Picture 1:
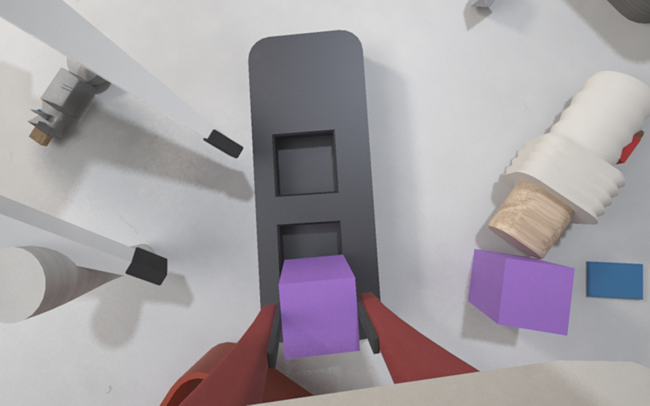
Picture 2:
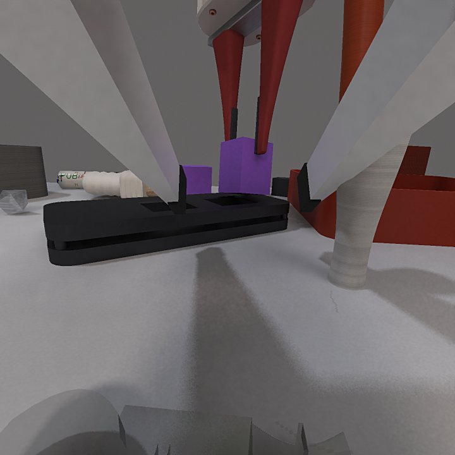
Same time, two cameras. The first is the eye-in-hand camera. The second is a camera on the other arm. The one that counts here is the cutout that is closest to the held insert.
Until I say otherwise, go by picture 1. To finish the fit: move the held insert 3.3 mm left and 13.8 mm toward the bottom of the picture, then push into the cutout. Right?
Not yet. That move goes the wrong way. Tilt the held insert's rear end 9 degrees left and 6 degrees toward the top of the picture, pivoting on its leading end. Shift the held insert 3.3 mm left and 13.8 mm toward the top of the picture. Then guide it straight in.
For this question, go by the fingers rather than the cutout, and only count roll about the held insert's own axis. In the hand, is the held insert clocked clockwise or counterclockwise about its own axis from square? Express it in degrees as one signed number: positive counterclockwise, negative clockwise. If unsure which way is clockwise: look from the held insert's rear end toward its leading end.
-1
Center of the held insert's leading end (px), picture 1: (316, 286)
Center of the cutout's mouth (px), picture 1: (310, 254)
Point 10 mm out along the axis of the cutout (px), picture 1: (307, 257)
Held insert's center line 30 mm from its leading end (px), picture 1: (319, 311)
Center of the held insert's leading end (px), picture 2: (243, 193)
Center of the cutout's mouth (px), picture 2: (229, 200)
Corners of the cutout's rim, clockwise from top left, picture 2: (201, 198), (234, 195), (258, 202), (222, 205)
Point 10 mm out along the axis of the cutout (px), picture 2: (229, 185)
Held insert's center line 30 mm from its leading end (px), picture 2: (246, 152)
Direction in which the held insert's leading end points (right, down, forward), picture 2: [-0.05, 0.99, 0.10]
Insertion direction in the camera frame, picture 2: [-0.04, 0.96, 0.28]
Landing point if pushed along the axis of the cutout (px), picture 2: (243, 198)
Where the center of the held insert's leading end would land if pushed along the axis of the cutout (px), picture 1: (317, 284)
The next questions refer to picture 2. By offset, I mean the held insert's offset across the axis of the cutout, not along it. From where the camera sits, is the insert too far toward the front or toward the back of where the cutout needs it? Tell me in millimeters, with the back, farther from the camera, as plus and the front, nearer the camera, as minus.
+10.1 mm
